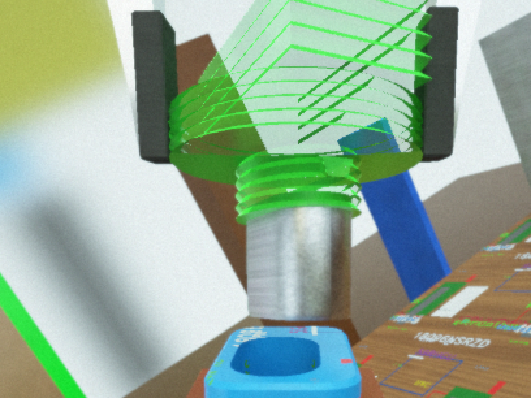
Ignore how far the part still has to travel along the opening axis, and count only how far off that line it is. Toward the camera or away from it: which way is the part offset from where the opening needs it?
Away
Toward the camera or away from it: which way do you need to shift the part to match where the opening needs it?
Toward
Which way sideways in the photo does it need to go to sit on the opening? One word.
left
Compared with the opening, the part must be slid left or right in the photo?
Left
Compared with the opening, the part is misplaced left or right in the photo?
Right
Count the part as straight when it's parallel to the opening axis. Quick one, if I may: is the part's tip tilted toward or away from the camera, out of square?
Toward
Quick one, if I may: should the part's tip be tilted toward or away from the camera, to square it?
Away
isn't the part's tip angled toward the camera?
yes
